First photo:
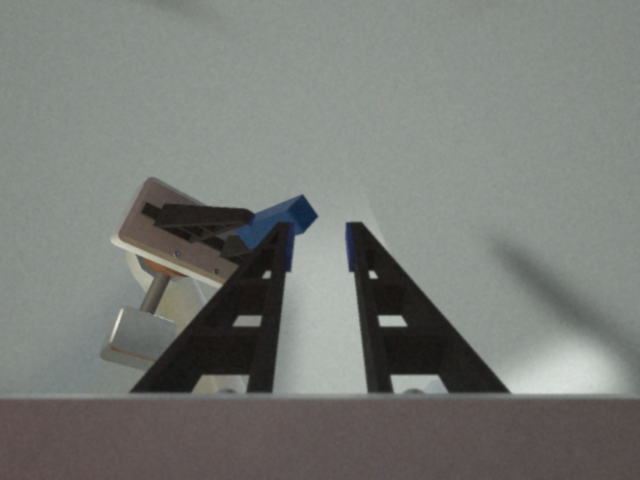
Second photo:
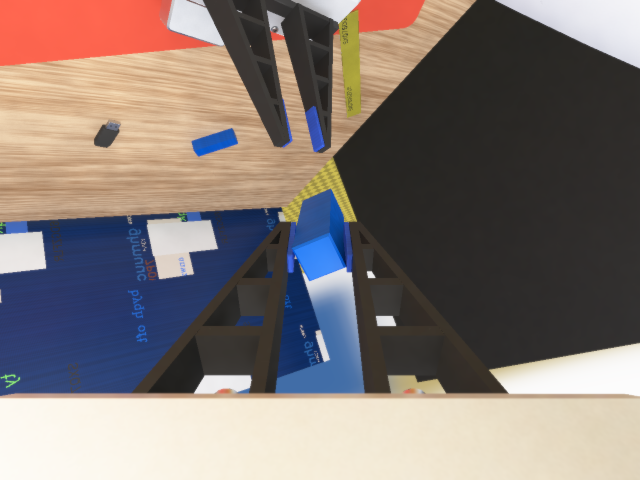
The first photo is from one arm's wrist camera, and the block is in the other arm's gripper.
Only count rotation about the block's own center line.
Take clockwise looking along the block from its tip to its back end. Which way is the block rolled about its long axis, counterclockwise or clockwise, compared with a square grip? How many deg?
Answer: 25 degrees clockwise
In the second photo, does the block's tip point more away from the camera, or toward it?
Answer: Away
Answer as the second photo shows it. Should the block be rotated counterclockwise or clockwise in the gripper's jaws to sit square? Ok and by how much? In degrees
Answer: 25 degrees clockwise
